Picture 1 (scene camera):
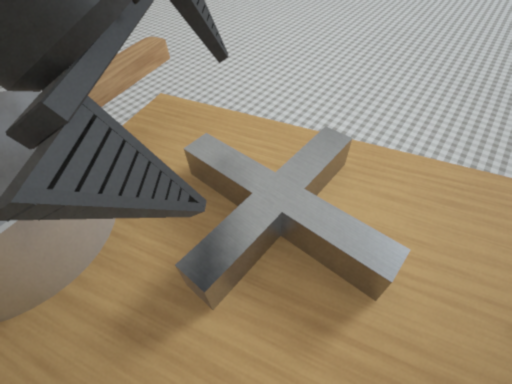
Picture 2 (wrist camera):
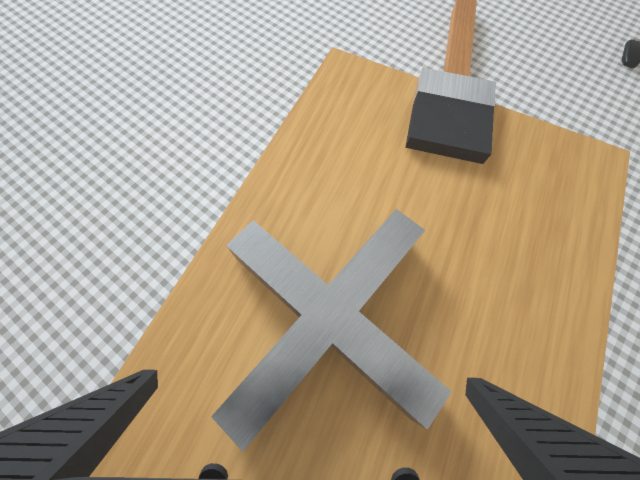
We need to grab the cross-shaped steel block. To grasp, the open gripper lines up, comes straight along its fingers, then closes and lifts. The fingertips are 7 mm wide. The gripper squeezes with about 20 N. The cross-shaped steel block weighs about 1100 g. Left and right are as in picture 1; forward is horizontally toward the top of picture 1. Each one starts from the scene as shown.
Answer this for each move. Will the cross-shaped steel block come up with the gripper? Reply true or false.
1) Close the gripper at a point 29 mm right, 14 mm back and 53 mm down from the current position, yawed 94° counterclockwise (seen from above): false
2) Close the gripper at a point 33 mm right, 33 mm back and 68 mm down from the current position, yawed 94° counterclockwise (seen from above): false
